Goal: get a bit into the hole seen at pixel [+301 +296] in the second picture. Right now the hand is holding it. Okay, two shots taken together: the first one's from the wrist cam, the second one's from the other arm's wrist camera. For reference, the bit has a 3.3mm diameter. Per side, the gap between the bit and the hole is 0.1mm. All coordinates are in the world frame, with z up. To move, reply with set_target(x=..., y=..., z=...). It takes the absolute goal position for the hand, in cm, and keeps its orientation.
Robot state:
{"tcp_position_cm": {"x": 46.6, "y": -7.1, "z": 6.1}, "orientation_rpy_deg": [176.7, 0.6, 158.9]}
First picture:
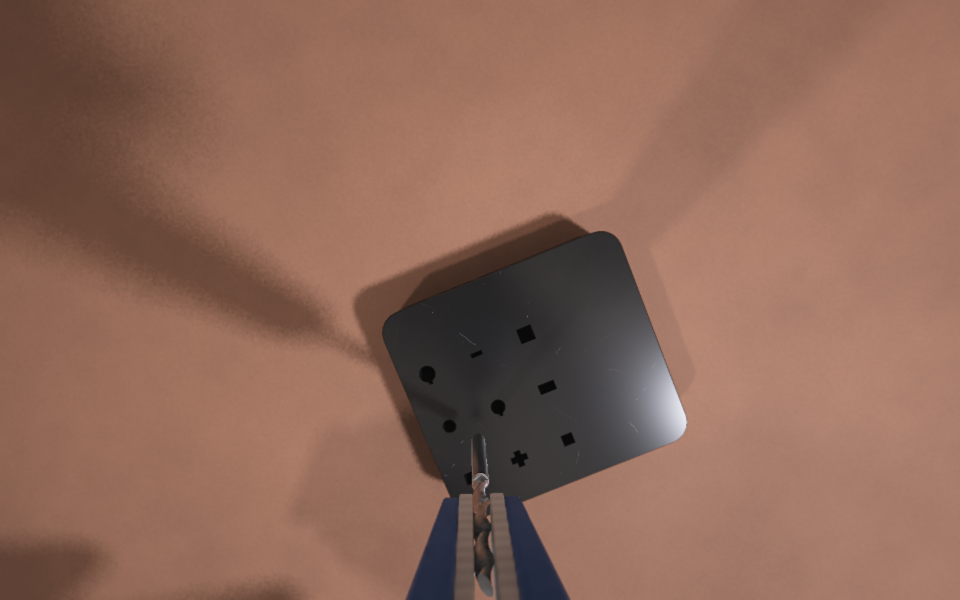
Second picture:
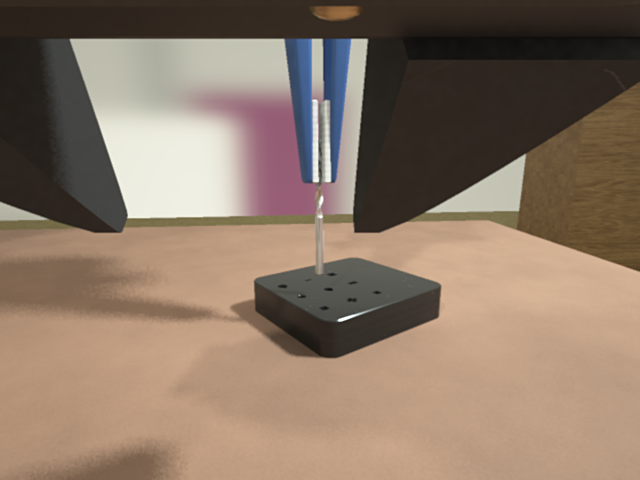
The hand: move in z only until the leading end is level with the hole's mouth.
set_target(x=46.6, y=-7.1, z=5.2)
